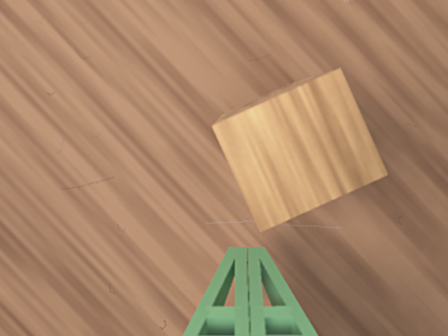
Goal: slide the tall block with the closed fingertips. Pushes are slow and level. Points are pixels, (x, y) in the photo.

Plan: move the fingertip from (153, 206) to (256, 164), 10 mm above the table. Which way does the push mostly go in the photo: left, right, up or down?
right

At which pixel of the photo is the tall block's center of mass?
(282, 136)

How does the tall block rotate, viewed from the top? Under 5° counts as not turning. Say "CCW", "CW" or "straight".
CCW
